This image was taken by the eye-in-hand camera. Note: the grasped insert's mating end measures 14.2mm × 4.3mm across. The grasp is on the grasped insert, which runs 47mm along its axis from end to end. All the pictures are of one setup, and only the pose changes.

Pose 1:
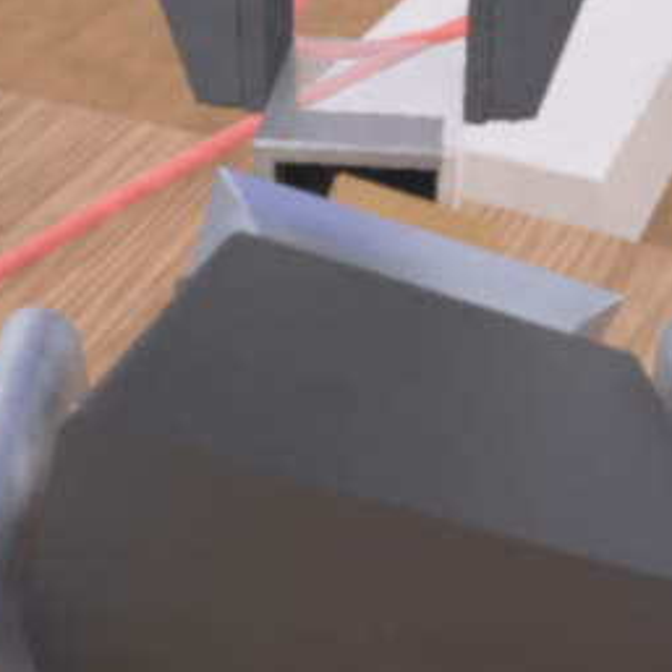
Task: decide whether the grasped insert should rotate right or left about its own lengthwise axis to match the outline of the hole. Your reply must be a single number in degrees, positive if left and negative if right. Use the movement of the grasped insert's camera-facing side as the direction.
18

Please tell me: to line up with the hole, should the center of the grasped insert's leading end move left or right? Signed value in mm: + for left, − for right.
5

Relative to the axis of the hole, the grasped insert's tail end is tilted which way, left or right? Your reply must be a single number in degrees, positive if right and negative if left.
2

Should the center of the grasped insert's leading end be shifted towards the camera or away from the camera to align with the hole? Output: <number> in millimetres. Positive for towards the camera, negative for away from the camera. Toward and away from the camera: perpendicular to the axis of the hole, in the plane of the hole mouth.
-3

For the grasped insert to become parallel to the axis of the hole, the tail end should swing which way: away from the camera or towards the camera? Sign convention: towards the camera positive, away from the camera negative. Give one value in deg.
-1
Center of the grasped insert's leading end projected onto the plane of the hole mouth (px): (416, 176)

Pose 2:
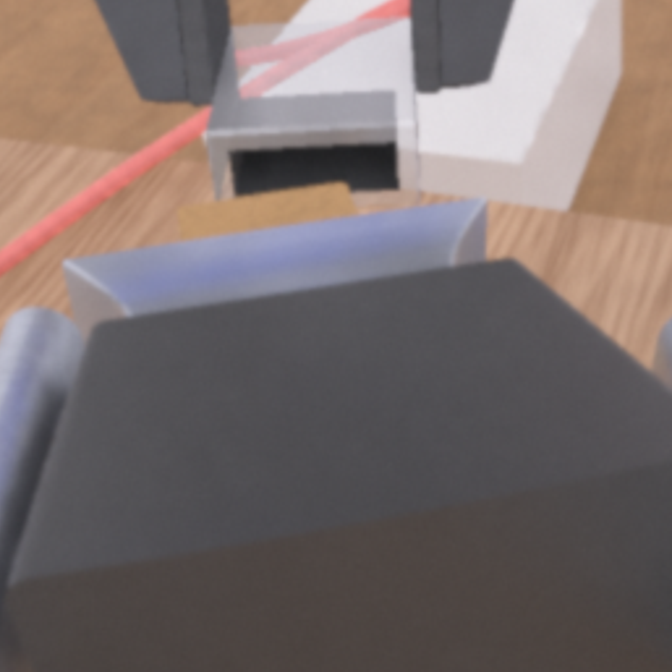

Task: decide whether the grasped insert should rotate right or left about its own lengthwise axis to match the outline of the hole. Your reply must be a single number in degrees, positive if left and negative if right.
1

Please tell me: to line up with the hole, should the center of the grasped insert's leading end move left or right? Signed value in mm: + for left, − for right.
-4

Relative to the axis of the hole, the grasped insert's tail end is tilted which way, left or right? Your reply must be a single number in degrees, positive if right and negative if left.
13

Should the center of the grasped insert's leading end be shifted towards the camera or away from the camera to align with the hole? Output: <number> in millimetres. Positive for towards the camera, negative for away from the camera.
1
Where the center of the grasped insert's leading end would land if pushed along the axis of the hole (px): (268, 175)

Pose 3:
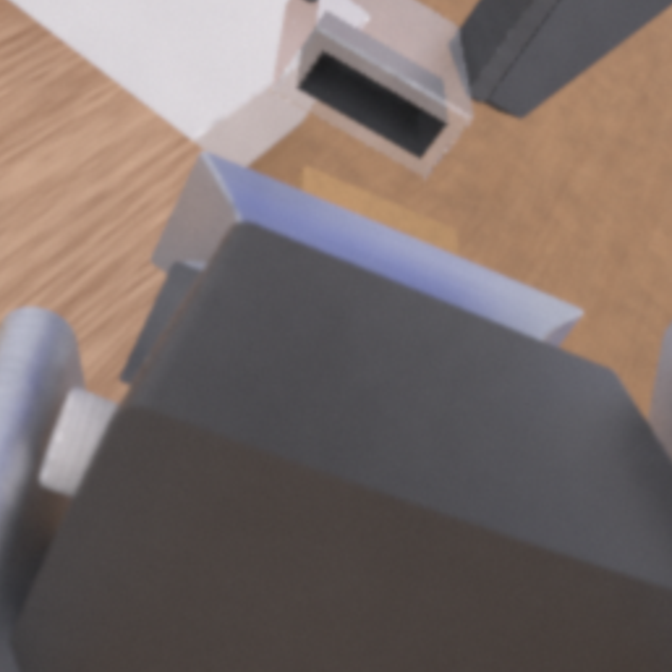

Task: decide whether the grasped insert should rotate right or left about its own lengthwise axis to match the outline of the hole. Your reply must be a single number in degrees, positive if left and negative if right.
-7

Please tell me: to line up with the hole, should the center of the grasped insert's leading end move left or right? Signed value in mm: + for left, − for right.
0

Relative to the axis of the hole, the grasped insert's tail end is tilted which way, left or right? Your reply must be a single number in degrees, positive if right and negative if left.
0

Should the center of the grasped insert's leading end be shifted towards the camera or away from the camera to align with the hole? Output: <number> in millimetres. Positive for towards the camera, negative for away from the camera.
0

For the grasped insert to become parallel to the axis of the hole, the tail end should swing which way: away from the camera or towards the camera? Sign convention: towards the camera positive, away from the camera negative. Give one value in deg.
0
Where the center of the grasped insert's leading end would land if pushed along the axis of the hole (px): (369, 105)

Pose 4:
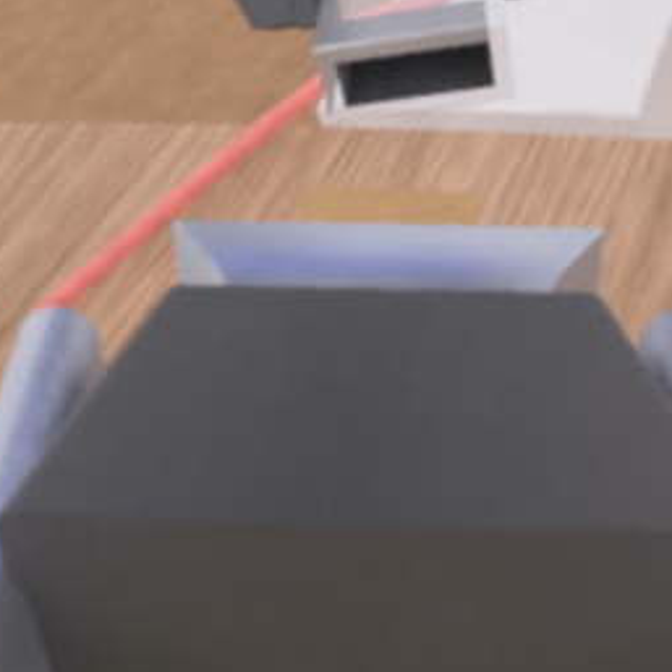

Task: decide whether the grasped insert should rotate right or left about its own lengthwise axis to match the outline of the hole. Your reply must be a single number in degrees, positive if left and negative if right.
11

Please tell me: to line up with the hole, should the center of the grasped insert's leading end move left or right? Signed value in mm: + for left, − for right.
-2

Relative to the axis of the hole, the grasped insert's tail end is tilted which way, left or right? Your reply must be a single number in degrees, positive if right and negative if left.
0

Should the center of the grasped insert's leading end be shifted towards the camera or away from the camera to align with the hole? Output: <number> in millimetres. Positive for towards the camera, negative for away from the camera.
3

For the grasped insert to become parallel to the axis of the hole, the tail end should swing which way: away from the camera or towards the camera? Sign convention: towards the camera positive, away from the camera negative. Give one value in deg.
0
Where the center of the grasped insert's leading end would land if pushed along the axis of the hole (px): (395, 104)
